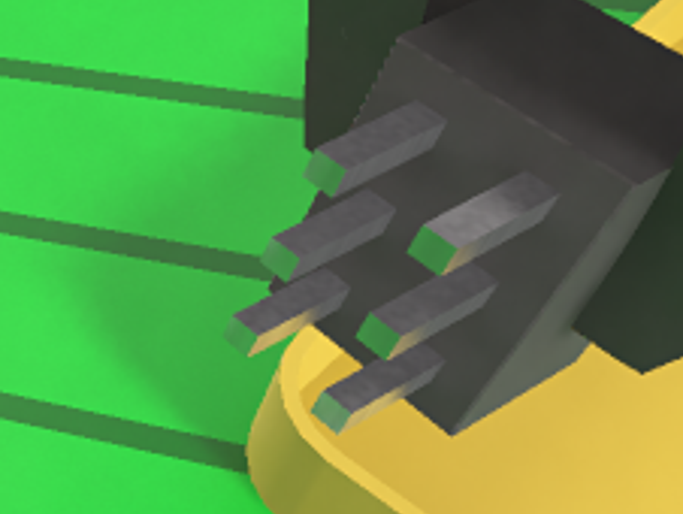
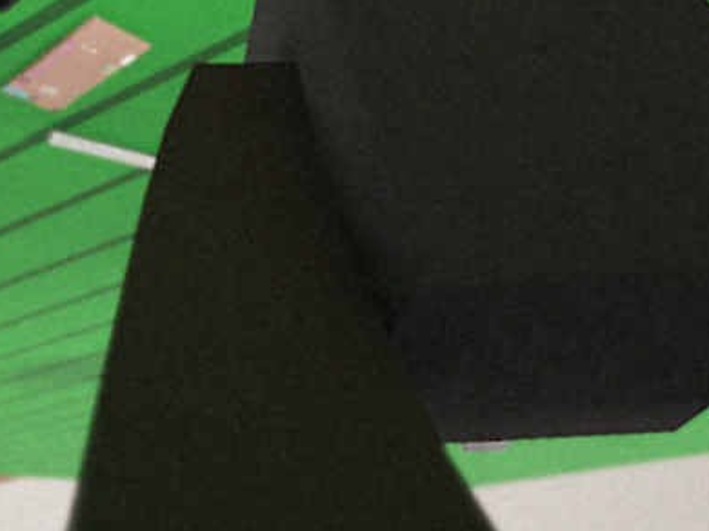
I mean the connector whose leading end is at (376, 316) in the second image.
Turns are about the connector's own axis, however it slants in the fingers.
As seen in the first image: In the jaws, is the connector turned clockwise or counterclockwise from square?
clockwise

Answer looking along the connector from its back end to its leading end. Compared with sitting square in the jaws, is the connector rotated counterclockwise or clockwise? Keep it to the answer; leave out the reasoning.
counterclockwise

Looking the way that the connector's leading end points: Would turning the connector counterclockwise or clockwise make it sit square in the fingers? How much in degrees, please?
clockwise, 1.7°
